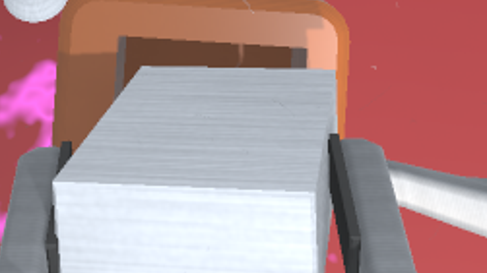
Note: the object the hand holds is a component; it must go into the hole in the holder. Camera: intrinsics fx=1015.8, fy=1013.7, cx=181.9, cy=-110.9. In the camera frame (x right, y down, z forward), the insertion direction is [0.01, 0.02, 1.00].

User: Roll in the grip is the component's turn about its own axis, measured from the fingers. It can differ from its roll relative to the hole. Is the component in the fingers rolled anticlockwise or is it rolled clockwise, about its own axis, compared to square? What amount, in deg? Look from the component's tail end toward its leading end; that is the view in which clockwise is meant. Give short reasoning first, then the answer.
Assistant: Across its leading end, its midline runs from (148, 109) to (333, 114)
Square in the fingers, that would run from (148, 108) to (333, 115)
So it's rolled about 1° anticlockwise
=> Anticlockwise, 1°
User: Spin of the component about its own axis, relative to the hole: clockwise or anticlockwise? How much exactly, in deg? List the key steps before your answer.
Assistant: Across its leading end, its midline runs from (148, 109) to (333, 114)
Matched to the hole, that would run from (148, 101) to (333, 123)
So it's rolled about 5° anticlockwise
=> Anticlockwise, 5°
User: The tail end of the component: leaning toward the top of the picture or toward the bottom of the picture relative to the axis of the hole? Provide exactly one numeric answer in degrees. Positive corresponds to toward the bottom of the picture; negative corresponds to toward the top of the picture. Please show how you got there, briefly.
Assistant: Leading end at (239, 112)
30 mm back along its center line: (193, 222)
If it were straight, that would be at (253, 174)
The difference has a component of 51.4 px toward the bottom of the picture
At about 10.67 px/mm, that's 51.4 / 10.67 = 4.8 mm
Its tail end leans asin(4.8 / 30) = 9° that way, so its leading end points toward the top of the picture
=> 9
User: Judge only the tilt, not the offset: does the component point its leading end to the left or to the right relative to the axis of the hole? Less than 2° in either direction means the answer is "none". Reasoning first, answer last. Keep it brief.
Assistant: Leading end at (239, 112)
30 mm back along its center line: (193, 222)
If it were straight, that would be at (253, 174)
The difference has a component of 60.0 px to the left
At about 10.62 px/mm, that's 60.0 / 10.62 = 5.6 mm
Its tail end leans asin(5.6 / 30) = 11° that way, so its leading end points to the right
=> Right
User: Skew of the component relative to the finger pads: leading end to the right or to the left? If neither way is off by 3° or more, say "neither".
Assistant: Right
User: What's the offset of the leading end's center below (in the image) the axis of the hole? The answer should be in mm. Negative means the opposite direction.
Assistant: 1.8
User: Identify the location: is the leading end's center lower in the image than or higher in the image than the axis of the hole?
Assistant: Lower
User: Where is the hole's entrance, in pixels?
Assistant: (209, 89)
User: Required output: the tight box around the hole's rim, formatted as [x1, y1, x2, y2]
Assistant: [111, 35, 307, 142]
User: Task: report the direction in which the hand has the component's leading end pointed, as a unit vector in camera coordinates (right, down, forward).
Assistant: [0.20, -0.14, 0.97]
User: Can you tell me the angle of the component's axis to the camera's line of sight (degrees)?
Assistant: 22°
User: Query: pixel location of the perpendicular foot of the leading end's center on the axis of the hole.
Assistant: (210, 97)
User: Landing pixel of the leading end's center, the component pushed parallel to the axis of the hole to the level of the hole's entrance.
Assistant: (237, 103)
